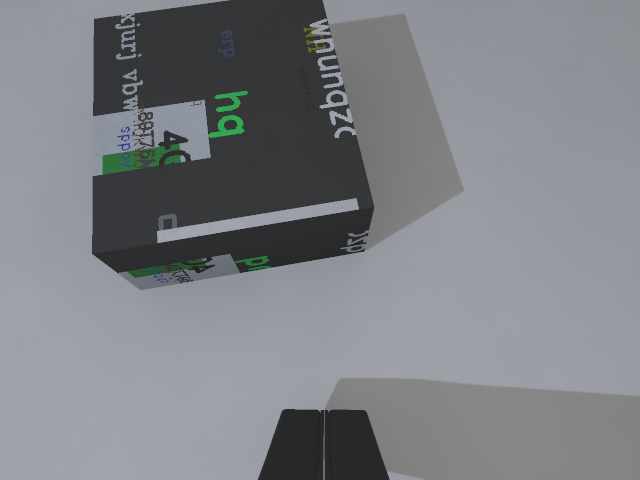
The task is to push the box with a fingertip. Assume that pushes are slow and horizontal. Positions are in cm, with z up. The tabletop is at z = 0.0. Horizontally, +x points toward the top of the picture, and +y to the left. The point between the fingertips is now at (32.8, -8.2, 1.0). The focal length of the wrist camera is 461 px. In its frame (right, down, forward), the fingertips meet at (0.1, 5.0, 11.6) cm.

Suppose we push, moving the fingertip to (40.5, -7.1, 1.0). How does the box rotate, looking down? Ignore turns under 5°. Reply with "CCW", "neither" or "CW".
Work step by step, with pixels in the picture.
The push goes from (324, 439) to (289, 170).
In the picture, it goes mostly up.
The center of mass is at (231, 137). Projected to the push's height, it's at (234, 148).
The push's line passes right of the center of mass.
Pushing up, right of the center of mass, turns it counterclockwise.
Answer: CCW
